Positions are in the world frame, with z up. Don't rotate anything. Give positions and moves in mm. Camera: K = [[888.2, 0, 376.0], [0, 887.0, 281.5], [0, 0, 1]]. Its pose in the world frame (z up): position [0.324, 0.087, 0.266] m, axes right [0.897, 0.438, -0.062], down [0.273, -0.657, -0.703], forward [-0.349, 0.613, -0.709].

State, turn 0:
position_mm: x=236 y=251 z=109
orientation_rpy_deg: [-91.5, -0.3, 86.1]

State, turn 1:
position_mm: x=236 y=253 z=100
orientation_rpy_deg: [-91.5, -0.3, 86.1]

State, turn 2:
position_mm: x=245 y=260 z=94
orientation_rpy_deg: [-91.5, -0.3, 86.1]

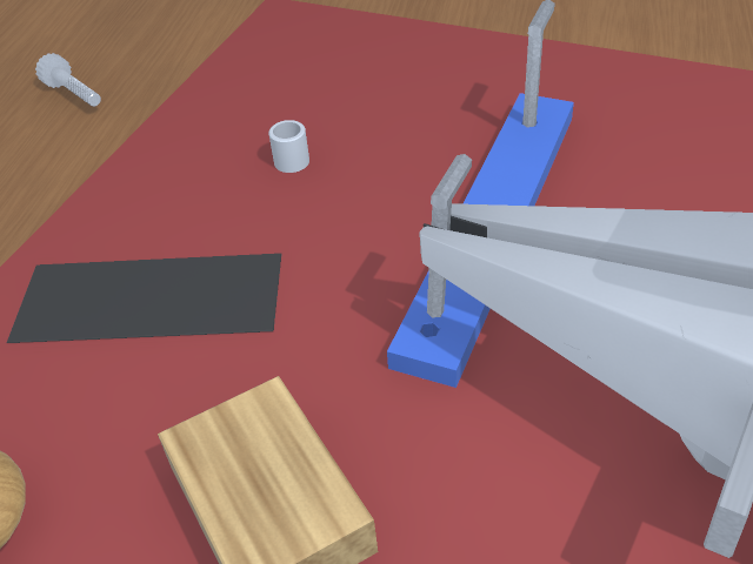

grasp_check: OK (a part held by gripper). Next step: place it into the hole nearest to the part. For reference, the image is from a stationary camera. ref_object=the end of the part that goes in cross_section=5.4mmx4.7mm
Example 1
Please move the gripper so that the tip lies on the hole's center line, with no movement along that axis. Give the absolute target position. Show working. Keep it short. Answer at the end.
Now at x=245 y=260 z=94
Move by x=0 y=-4 z=0
x: 245 + 0 = 245
y: 260 - 4 = 256
z: 94 + 0 = 94
=> x=245 y=256 z=94
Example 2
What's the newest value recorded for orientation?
[-91.5, -0.3, 86.1]
